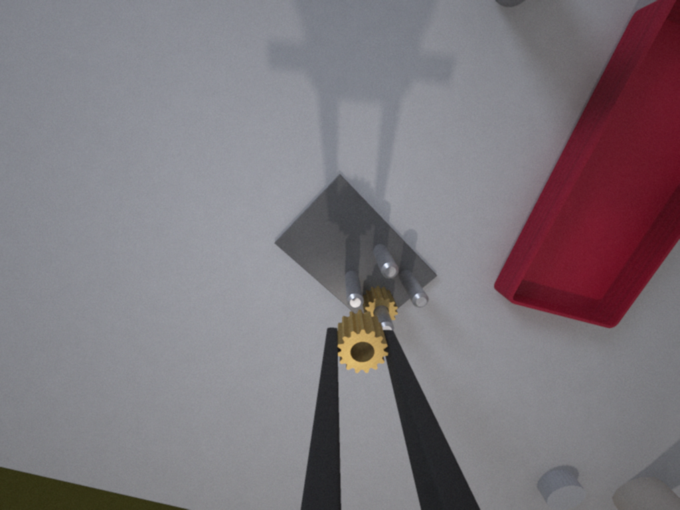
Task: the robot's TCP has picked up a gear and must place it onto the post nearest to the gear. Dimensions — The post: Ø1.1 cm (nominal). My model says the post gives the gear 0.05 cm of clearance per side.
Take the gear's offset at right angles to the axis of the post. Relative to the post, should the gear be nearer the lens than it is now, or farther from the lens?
Nearer
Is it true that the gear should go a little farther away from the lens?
No
